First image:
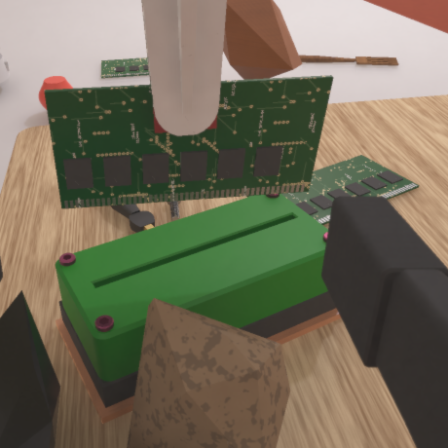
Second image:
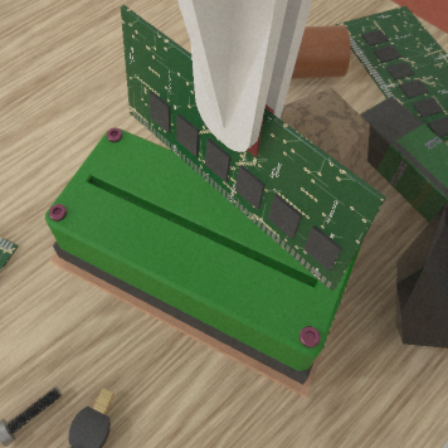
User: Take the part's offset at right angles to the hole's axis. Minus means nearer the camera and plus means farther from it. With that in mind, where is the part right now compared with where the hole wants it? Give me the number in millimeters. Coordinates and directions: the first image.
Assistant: -7 mm
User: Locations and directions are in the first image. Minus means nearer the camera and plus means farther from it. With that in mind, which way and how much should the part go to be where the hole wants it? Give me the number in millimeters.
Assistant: +7 mm
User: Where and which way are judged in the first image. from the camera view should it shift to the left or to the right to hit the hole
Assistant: to the right
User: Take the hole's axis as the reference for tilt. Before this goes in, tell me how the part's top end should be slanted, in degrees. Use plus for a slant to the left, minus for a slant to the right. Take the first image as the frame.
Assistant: +3°
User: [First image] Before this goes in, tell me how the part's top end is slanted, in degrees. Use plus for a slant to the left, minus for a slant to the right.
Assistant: -3°
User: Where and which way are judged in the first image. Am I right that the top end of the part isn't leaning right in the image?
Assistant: No
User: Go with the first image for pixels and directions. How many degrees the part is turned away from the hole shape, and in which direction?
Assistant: 20° clockwise
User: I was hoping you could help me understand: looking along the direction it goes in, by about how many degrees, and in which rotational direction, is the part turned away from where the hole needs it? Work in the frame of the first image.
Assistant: 20° clockwise
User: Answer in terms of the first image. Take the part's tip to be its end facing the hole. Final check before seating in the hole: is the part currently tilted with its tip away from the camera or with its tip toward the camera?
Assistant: It is tilted with its tip 5° away from the camera.
